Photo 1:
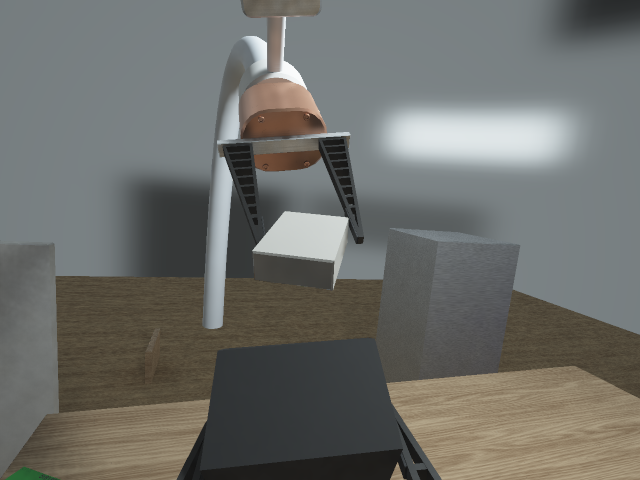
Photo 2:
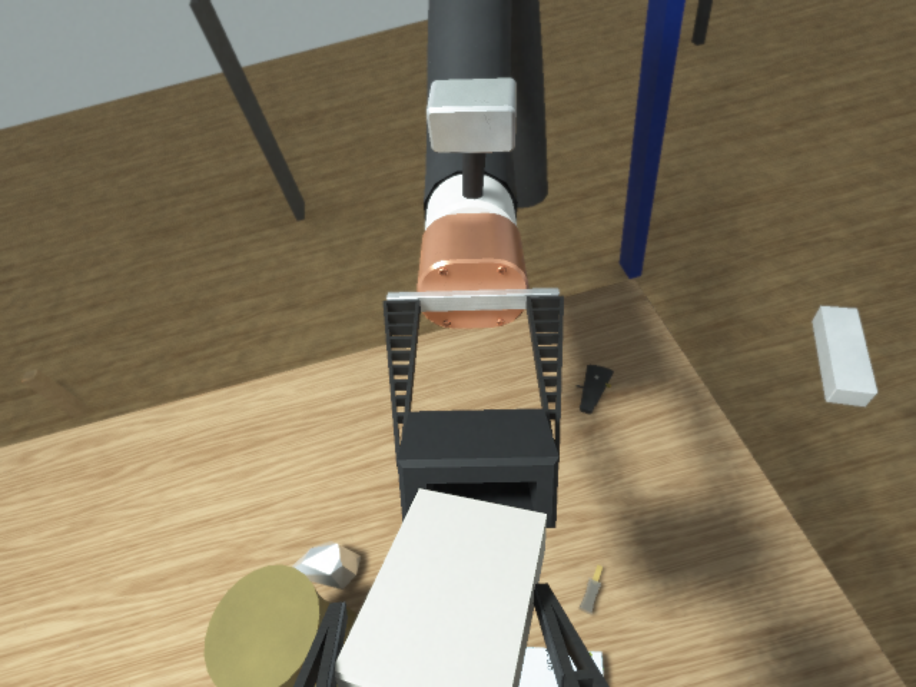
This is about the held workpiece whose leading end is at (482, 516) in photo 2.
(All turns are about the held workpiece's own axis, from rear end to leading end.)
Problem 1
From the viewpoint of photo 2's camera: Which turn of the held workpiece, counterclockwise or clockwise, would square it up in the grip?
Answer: Clockwise
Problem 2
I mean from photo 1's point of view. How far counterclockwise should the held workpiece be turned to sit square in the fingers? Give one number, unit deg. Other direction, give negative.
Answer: 4
